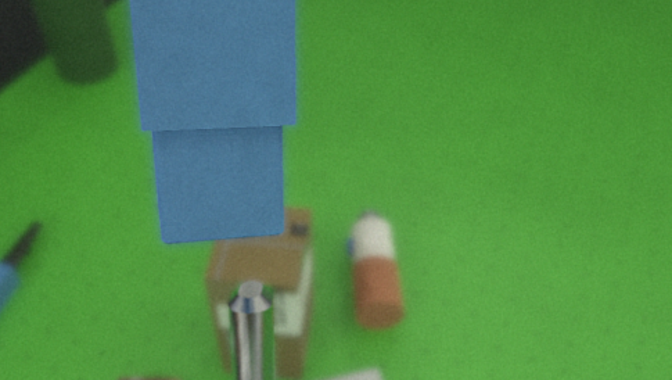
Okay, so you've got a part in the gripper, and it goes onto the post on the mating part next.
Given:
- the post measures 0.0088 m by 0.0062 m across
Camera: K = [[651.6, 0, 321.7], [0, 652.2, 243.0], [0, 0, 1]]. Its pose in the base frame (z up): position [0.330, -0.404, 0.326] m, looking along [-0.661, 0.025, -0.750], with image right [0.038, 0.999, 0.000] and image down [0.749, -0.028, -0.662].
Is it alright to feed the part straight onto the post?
No. Twist the part 15° clockwise, as seen from its back end. Shift the part 3.8 mm right and 7.5 mm to the far side. Then push it straight on.
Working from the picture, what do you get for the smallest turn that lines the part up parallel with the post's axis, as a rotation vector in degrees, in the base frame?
[0, 1, 0]
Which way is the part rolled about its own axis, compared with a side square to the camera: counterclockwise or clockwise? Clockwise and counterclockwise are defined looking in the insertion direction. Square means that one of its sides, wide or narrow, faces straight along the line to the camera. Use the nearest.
counterclockwise
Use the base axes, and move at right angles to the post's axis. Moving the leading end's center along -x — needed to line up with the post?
yes
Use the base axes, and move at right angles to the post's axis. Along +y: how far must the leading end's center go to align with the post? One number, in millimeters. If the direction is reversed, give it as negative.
2.9
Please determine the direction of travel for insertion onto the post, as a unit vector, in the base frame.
[0.46, -0.02, -0.89]
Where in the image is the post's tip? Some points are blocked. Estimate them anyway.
(250, 288)
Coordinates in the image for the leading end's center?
(217, 218)
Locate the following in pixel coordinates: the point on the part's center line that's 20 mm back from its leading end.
(207, 43)
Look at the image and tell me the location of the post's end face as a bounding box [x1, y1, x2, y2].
[238, 280, 262, 297]
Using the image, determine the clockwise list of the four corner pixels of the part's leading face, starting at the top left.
(157, 204), (261, 197), (286, 235), (161, 246)
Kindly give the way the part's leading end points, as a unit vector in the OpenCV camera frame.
[0.00, 0.94, 0.34]
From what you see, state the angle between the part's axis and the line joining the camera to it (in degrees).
72°
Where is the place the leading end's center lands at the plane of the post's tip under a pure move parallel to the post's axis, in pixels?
(222, 315)
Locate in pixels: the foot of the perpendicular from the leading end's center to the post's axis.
(246, 199)
